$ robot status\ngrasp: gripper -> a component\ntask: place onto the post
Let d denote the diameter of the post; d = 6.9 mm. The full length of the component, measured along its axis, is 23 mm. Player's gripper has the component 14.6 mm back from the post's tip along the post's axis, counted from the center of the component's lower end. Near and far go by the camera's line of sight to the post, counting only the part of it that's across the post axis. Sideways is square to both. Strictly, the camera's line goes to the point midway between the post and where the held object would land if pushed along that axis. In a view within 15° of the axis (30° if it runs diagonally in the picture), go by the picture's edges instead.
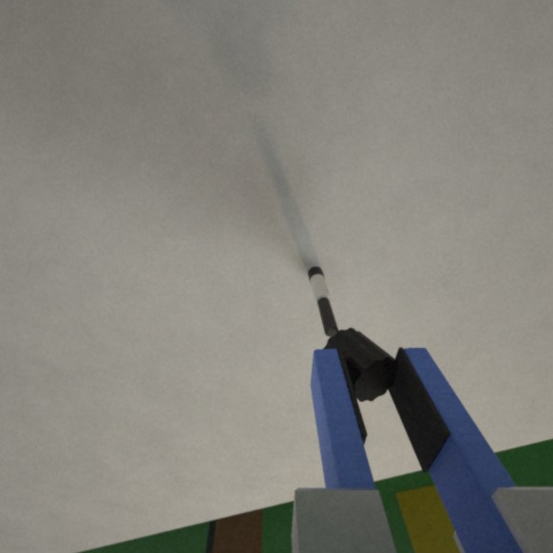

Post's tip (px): (332, 333)
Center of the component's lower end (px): (342, 348)
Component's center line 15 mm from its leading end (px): (364, 368)
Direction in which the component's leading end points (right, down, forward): [-0.36, -0.44, 0.82]
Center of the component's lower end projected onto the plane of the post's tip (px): (336, 328)
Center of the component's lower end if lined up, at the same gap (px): (337, 353)
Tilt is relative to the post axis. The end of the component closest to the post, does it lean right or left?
It leans left.
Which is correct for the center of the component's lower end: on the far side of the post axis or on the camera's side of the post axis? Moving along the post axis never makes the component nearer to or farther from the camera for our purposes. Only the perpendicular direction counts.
Camera's side
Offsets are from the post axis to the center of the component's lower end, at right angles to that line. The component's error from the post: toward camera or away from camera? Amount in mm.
Toward camera, 2.4 mm.
